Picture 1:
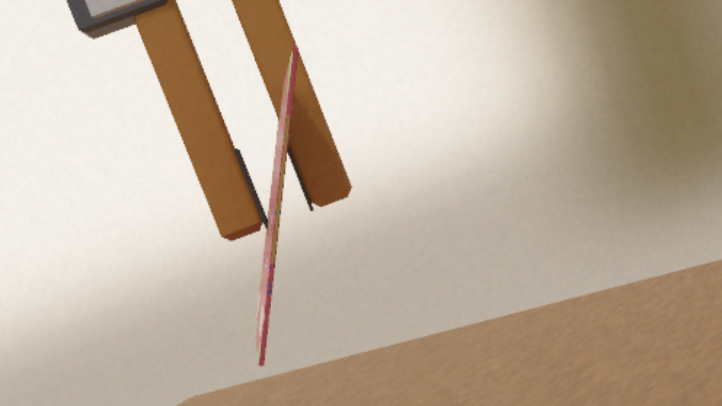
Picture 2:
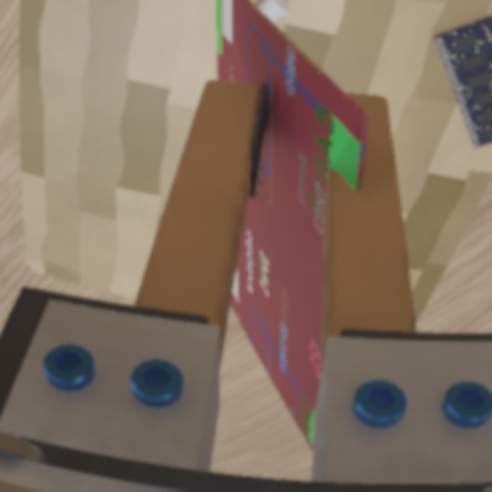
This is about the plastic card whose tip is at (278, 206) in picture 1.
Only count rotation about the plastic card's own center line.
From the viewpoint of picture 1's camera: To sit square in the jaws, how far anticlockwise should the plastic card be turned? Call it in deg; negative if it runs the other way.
+28
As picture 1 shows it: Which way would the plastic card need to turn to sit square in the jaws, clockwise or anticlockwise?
anticlockwise
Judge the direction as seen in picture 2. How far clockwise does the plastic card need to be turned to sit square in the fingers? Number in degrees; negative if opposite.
+28
